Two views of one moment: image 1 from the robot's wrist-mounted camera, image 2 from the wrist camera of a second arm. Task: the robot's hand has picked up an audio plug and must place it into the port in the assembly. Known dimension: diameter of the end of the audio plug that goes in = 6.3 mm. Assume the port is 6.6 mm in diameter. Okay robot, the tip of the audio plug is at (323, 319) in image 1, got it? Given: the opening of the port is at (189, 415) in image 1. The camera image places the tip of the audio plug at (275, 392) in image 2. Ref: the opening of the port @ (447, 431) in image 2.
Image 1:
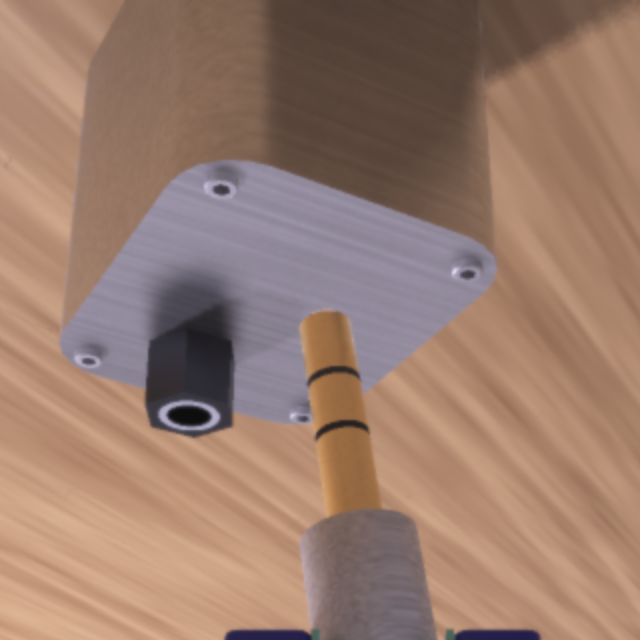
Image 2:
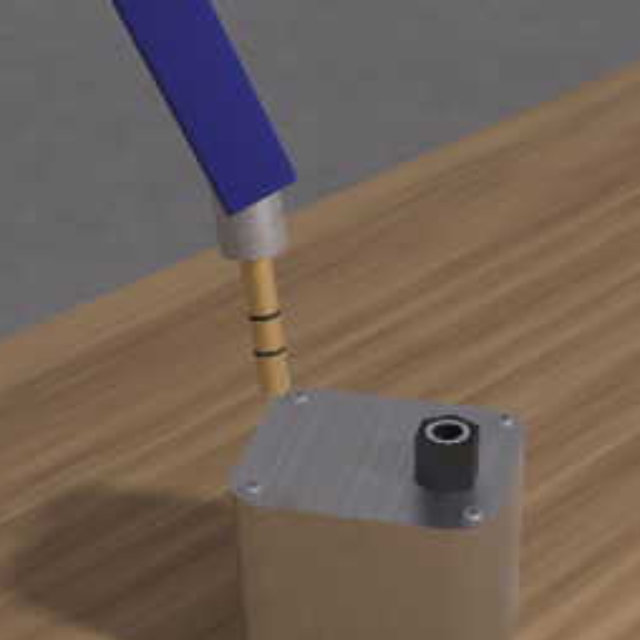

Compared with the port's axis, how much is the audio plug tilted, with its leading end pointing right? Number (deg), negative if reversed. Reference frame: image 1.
-7.2

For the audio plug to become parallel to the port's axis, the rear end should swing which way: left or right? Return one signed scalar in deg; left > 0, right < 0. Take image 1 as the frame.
7.2

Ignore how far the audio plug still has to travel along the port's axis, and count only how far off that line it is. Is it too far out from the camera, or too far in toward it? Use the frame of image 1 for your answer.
Too far in toward the camera, 32 mm.

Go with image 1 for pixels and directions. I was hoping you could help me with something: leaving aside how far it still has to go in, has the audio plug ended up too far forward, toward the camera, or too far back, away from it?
forward

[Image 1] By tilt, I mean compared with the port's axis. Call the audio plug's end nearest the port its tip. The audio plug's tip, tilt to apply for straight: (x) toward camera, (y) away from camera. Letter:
x

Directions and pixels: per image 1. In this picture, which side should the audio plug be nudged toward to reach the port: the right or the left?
It should be nudged toward the left.
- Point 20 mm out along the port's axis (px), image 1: (182, 543)
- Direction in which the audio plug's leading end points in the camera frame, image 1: [-0.13, -0.87, 0.48]
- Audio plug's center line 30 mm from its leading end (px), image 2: (253, 248)
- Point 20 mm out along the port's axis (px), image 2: (448, 342)
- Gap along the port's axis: 3 mm
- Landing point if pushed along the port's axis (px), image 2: (276, 407)
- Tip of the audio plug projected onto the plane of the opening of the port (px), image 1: (323, 296)

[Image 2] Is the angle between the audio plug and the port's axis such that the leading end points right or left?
Right

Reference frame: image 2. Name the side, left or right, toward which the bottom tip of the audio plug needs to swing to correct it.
left
